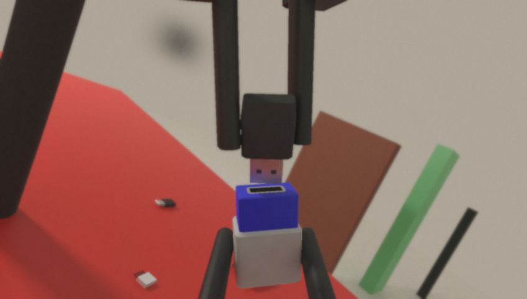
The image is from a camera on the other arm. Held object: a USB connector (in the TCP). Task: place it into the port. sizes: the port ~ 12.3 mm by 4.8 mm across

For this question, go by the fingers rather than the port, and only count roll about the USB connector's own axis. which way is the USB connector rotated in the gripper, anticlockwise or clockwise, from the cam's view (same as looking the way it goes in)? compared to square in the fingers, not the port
clockwise
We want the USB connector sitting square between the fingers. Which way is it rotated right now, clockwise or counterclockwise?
Right now it's rotated clockwise, by 17.5°.
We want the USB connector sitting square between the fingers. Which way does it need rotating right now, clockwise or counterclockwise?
It needs rotating counterclockwise, by 17.5°.
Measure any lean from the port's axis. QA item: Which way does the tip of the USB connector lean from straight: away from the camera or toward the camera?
The tip leans 21.2° away from the camera.
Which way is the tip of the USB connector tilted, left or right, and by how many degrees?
Left, 1.8 degrees
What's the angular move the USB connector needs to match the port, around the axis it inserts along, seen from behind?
10.0 degrees counterclockwise
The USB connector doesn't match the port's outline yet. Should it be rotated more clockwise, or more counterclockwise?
It should be rotated more counterclockwise.
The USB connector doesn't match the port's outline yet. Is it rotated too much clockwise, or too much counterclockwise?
It's rotated too much clockwise.
